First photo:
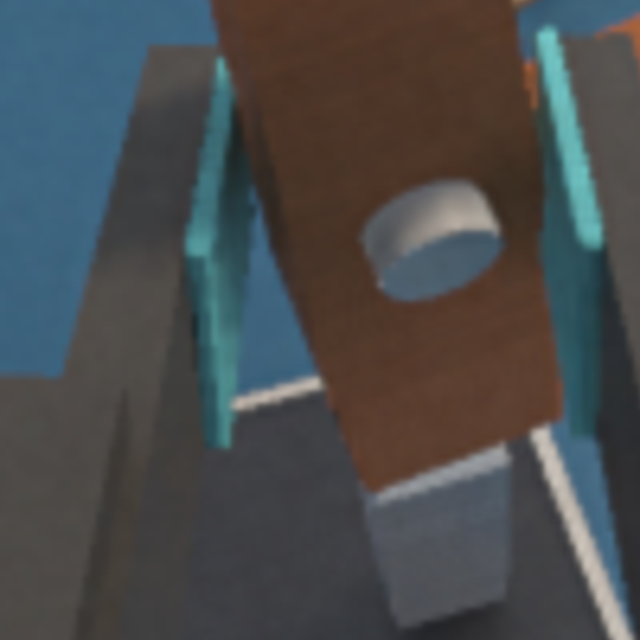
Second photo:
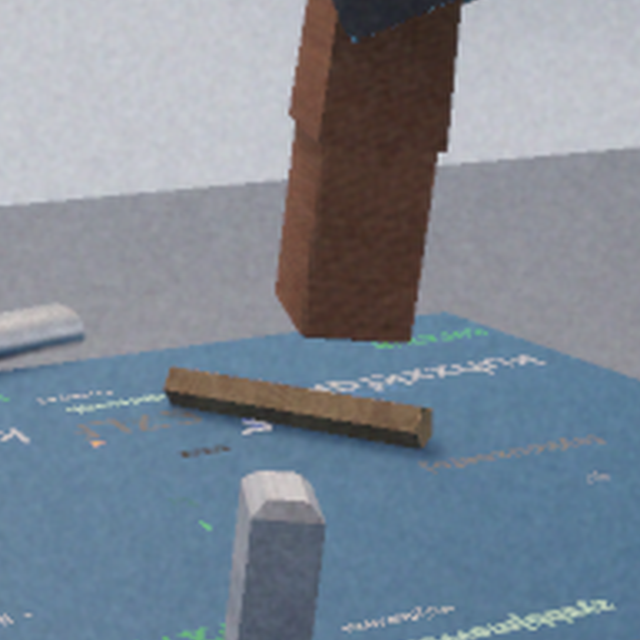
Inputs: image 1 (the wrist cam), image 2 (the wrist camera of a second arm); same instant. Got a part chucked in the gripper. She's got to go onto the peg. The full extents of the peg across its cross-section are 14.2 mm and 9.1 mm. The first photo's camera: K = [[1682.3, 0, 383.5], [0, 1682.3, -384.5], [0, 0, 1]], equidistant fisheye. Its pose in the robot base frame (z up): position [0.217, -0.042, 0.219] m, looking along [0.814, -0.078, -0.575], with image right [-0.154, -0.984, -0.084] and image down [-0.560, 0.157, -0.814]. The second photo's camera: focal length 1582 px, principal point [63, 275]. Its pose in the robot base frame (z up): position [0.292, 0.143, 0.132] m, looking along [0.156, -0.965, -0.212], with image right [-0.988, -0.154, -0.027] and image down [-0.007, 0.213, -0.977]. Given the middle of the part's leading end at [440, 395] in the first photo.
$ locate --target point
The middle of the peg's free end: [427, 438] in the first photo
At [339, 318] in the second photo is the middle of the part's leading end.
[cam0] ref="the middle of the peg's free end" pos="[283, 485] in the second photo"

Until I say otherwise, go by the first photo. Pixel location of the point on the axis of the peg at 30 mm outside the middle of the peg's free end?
[416, 314]
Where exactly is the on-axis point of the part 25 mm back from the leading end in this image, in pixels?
[414, 276]
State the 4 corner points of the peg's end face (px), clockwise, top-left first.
[371, 431], [468, 402], [484, 445], [385, 474]
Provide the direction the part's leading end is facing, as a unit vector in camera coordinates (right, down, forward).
[0.10, 0.74, 0.67]
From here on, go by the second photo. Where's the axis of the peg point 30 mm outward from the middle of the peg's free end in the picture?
[310, 249]
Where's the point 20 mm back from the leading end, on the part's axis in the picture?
[361, 157]
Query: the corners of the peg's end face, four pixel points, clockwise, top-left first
[259, 470], [299, 473], [309, 501], [267, 498]
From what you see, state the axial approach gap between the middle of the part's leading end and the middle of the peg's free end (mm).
21.8
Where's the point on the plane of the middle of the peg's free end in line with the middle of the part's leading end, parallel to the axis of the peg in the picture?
[319, 487]
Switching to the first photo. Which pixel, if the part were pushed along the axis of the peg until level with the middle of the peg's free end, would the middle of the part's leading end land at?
[445, 476]
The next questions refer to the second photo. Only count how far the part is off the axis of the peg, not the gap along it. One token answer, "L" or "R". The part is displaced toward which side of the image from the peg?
R
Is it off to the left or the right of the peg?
right
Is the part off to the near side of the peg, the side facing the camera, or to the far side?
far
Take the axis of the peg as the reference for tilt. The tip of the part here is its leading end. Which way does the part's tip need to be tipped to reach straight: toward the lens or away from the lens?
Toward the lens, by 3°.
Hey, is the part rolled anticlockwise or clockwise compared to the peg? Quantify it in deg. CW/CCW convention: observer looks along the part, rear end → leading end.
4 deg anticlockwise
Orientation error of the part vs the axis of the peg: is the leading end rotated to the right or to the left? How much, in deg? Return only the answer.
1 deg left
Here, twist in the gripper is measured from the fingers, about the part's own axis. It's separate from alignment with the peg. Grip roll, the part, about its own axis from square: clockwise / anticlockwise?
Anticlockwise
